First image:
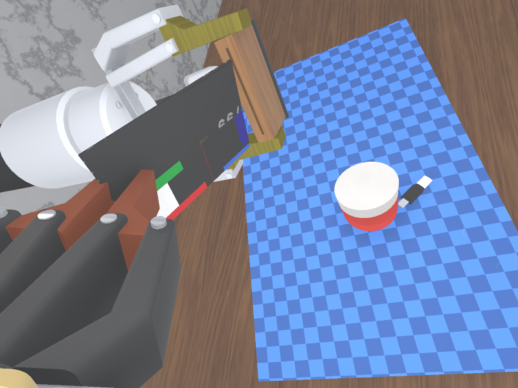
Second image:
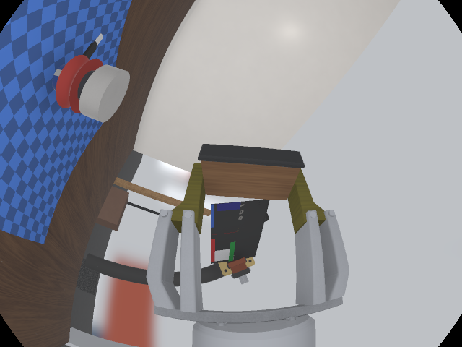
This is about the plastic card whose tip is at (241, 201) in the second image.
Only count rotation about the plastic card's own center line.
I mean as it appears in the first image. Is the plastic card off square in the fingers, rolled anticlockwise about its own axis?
yes

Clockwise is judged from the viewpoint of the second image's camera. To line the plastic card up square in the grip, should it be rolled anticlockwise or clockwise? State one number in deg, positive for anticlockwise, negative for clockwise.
14

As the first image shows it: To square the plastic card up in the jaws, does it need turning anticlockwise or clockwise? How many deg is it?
14° clockwise
